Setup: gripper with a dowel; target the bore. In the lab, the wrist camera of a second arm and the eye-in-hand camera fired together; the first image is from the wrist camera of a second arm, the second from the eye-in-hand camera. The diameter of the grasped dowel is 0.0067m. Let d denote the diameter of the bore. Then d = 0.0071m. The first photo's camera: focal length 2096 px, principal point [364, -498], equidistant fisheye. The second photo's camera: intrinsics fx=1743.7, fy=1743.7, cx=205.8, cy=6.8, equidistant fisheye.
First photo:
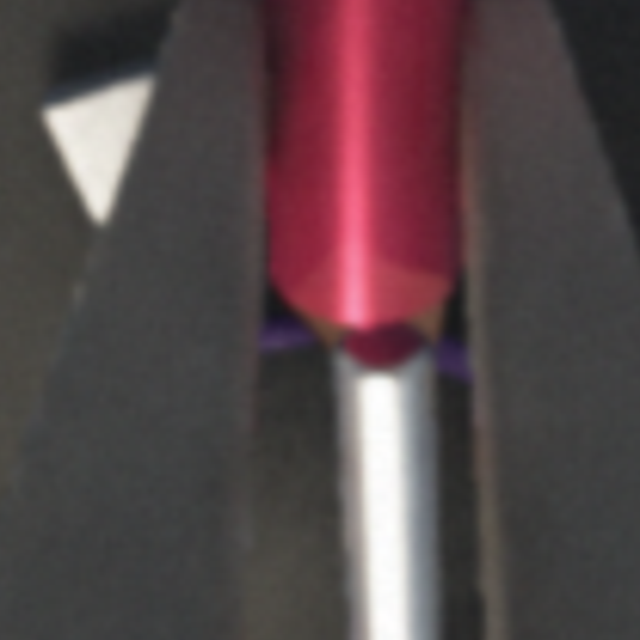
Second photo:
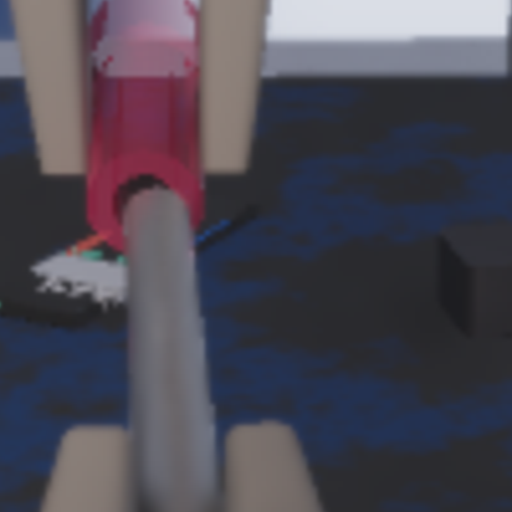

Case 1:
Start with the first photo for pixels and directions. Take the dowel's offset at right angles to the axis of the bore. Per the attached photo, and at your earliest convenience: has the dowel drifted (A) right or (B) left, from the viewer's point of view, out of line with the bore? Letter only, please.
A

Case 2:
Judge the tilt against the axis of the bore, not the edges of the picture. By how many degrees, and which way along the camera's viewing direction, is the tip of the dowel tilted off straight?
2.2° away from the camera

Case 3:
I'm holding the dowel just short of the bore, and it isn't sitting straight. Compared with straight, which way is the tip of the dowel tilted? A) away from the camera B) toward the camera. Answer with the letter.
A

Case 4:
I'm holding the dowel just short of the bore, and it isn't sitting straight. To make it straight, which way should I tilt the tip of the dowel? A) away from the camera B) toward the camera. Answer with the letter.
B

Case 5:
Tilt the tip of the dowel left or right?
Right

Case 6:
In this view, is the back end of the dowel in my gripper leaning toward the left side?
No

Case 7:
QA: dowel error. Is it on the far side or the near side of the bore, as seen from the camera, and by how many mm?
Near side, 2 mm

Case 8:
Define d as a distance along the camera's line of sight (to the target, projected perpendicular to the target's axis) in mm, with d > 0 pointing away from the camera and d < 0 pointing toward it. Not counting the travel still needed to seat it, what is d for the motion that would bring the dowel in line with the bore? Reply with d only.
2
